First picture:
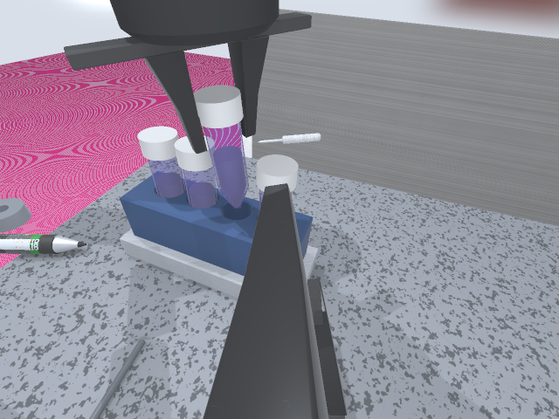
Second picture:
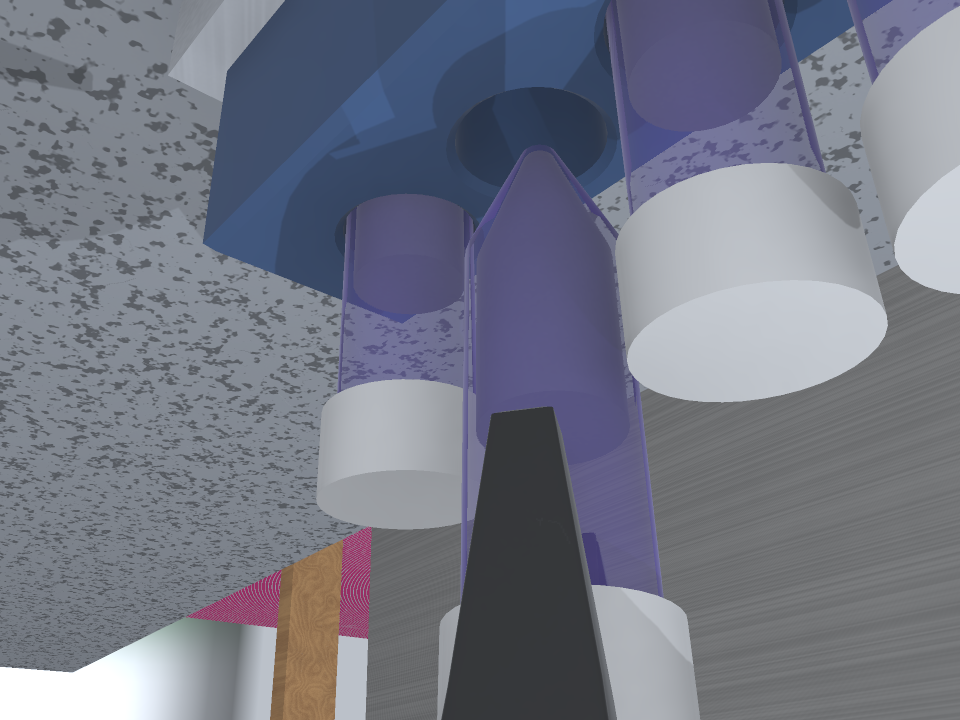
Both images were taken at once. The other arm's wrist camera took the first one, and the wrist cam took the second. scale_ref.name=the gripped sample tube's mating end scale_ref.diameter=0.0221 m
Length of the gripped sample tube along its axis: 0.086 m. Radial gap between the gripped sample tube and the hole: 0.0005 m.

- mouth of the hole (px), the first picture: x=237, y=208
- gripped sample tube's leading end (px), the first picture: x=237, y=206
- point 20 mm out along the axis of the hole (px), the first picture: x=236, y=187
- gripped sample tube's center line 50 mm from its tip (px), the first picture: x=226, y=149
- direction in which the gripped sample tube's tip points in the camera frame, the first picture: [0.03, 0.72, 0.69]
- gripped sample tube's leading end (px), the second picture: x=538, y=158
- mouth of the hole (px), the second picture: x=531, y=149
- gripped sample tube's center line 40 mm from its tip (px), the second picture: x=550, y=381
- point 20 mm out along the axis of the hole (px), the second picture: x=538, y=258
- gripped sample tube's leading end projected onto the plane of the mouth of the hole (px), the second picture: x=538, y=150
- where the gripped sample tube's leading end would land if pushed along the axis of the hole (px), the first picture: x=237, y=207
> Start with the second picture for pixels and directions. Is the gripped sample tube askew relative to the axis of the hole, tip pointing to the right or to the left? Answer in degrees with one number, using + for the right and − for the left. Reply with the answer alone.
1
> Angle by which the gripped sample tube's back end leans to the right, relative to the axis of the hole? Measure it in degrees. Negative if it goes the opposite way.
-1
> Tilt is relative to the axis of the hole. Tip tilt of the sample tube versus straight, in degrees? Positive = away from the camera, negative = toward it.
+6°
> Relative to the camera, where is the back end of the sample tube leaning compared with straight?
Toward the camera
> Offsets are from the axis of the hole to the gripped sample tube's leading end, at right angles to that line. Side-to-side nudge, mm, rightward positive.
-1.0 mm
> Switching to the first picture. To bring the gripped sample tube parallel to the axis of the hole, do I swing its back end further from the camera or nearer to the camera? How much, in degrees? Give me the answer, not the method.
further, 3°
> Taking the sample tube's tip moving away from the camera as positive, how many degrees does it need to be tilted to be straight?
-3°
